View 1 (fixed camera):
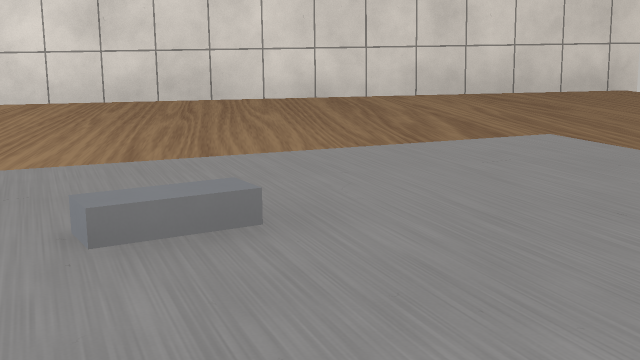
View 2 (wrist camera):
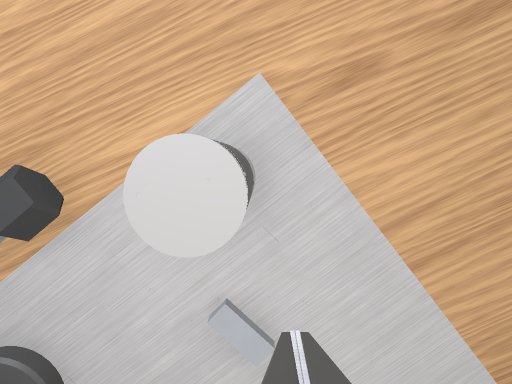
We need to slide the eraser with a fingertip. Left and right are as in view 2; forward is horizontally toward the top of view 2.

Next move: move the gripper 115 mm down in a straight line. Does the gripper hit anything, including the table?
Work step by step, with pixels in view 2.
Path of the gripper's tip: (294, 353) to (280, 258)
Height above the table: 167 mm to 52 mm
Nothing is in the way.
Answer: No
